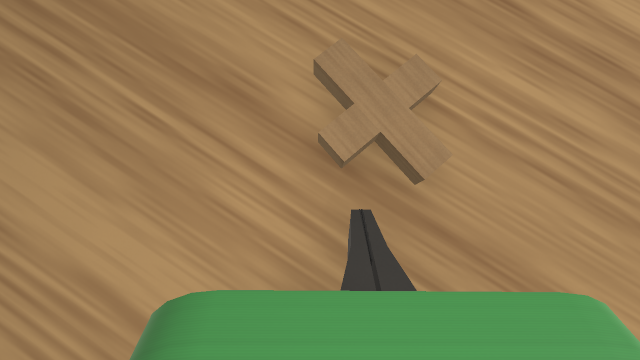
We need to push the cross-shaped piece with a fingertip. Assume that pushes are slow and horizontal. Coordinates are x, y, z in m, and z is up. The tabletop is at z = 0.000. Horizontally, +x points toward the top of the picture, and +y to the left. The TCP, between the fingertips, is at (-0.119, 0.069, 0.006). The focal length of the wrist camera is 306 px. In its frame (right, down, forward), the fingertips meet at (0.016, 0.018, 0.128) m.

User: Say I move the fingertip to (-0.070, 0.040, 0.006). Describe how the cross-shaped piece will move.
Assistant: It slides, and turns counterclockwise by about 40° (seen from above).

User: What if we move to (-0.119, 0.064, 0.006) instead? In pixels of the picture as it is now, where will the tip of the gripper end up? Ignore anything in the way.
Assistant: (372, 223)

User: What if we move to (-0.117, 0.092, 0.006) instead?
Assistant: (304, 218)
